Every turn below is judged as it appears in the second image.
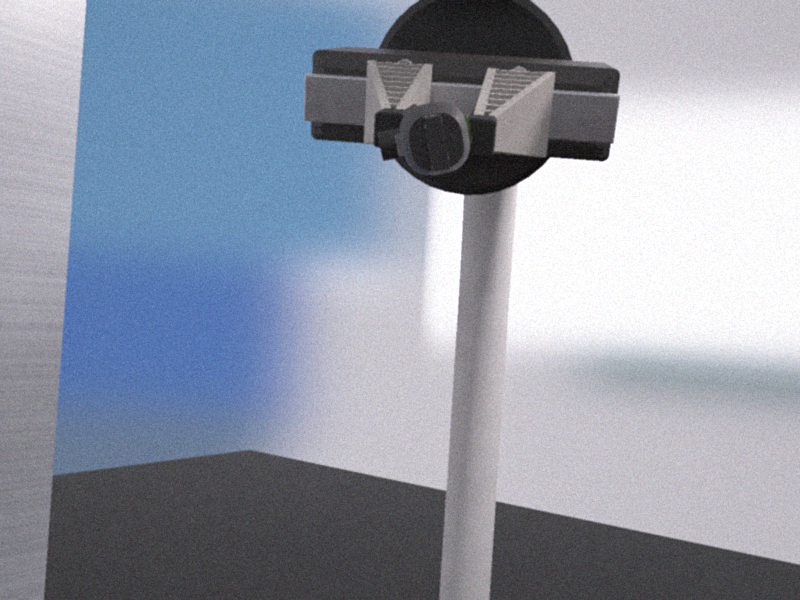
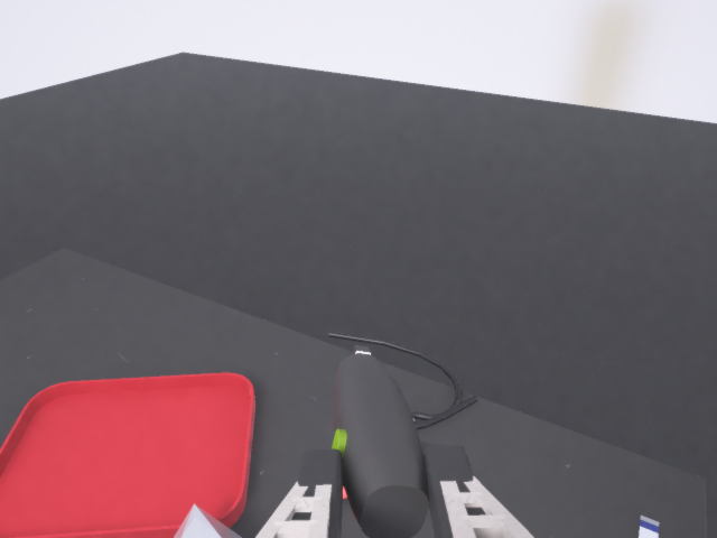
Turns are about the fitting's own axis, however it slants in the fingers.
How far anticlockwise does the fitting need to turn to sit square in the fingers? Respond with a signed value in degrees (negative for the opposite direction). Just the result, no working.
15

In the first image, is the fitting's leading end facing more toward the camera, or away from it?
Toward
